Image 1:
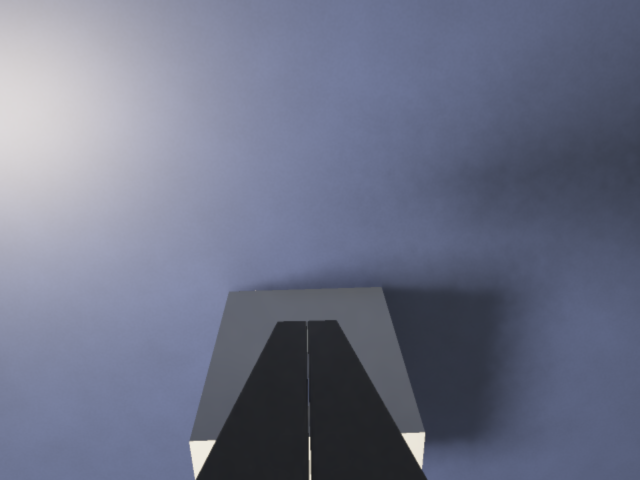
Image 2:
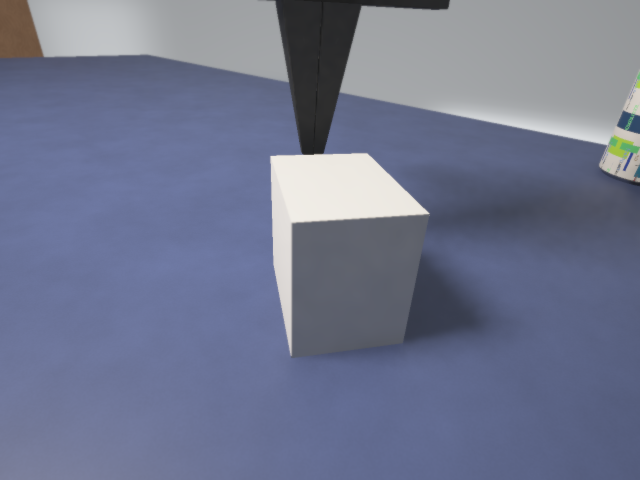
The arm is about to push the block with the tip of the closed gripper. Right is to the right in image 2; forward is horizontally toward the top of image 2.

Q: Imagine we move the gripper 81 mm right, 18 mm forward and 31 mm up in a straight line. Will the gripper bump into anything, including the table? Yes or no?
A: No
